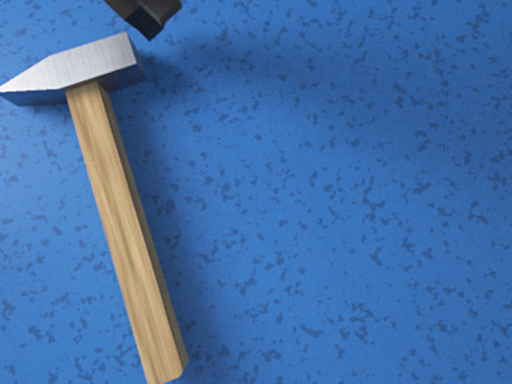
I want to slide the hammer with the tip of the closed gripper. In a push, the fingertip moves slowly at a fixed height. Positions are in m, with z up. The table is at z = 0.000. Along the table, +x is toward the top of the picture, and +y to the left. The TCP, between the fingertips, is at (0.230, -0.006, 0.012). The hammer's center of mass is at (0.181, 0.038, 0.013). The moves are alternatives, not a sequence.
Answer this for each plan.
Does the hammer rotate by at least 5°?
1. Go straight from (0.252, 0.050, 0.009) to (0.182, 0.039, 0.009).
No.
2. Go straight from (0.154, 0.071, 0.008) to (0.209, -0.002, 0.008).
Yes.
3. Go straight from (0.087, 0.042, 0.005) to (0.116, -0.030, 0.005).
Yes.
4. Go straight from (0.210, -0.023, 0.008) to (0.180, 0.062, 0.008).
Yes.
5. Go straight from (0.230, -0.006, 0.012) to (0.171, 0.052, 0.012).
Yes.
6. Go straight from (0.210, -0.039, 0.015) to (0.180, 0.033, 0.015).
No.
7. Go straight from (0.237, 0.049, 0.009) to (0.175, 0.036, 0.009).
No.
